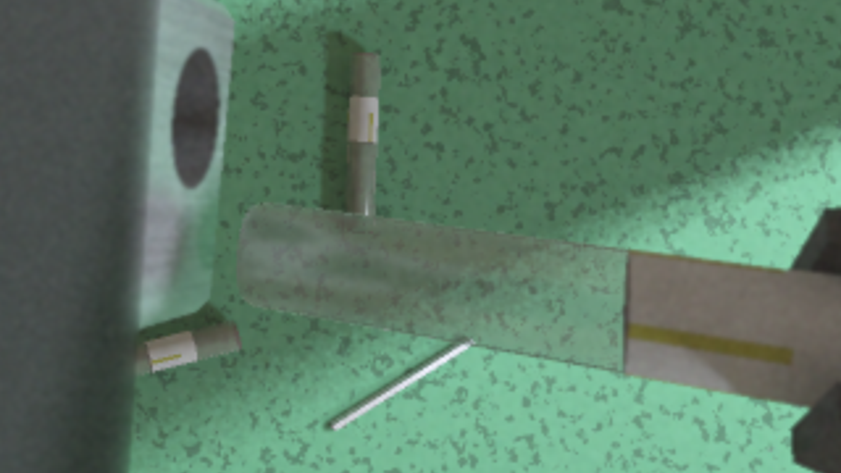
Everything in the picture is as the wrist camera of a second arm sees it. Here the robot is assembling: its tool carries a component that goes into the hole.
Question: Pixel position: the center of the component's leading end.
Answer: [250, 252]
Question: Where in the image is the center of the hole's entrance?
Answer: [197, 118]
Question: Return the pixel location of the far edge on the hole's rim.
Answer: [219, 124]
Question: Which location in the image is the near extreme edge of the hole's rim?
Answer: [172, 110]
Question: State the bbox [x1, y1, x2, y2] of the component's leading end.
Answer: [236, 206, 263, 299]
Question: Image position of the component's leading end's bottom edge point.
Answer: [245, 299]
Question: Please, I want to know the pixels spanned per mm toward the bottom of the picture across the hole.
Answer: 10.2
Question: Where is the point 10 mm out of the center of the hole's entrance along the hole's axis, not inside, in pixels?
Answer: [299, 127]
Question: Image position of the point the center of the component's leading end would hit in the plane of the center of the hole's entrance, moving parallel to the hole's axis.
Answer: [210, 246]
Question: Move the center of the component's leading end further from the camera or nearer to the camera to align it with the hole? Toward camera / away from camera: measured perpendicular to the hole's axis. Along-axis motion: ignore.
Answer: nearer
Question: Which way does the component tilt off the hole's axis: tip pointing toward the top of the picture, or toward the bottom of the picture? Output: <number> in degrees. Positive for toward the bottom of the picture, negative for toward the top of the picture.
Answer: 0.0
